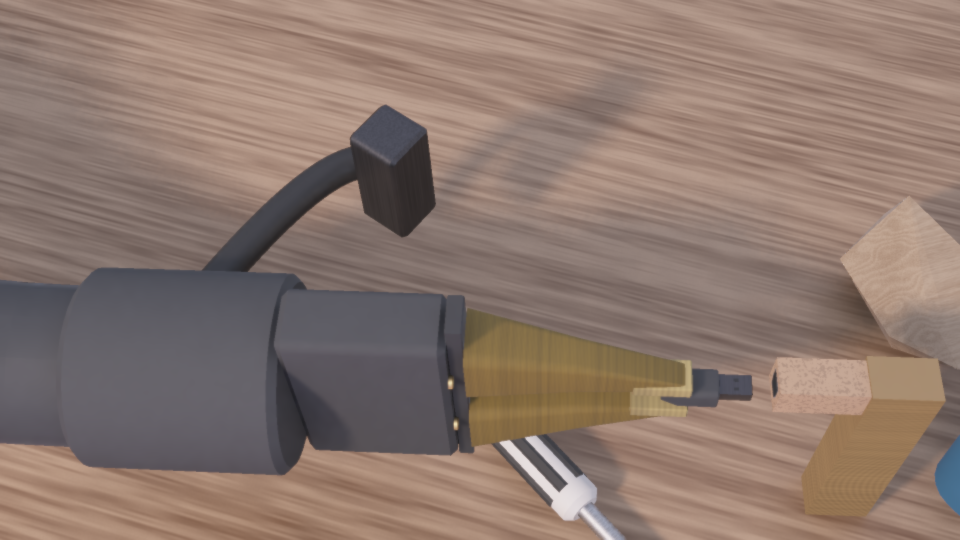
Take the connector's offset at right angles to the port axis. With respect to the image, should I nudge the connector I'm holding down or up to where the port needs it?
up

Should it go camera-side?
Yes.
